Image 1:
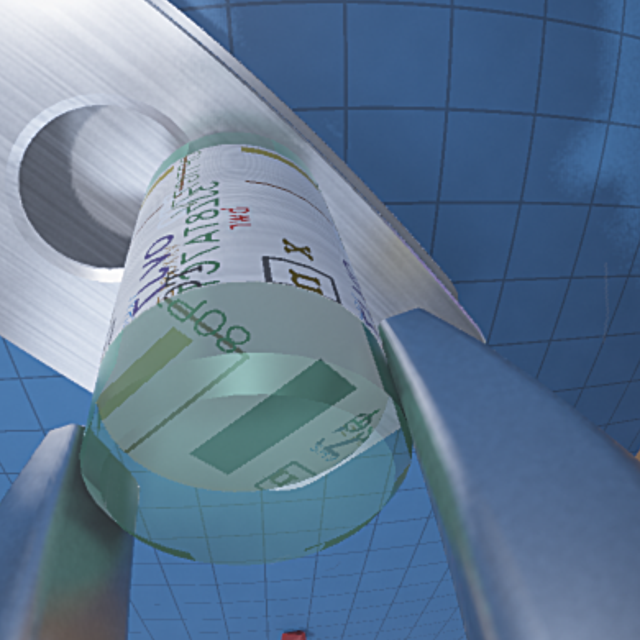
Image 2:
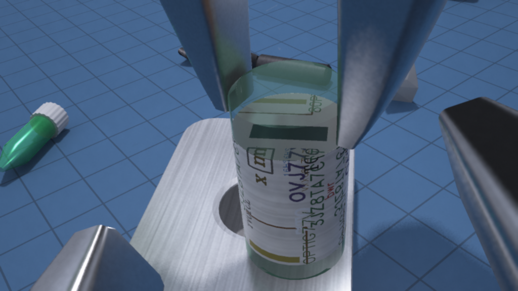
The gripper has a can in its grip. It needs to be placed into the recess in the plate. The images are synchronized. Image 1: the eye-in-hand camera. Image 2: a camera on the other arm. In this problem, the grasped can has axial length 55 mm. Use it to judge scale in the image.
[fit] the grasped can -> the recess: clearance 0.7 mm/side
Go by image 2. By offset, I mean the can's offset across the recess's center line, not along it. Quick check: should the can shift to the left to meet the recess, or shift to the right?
It should shift to the left.
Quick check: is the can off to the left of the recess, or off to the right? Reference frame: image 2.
It's off to the right.
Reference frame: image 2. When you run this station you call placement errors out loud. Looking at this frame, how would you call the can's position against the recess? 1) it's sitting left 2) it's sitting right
2
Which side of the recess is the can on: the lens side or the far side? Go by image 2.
the lens side
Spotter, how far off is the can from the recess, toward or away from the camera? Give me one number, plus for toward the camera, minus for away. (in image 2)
+19.8 mm
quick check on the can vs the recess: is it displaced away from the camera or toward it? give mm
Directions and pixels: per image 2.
toward the camera, 19.8 mm
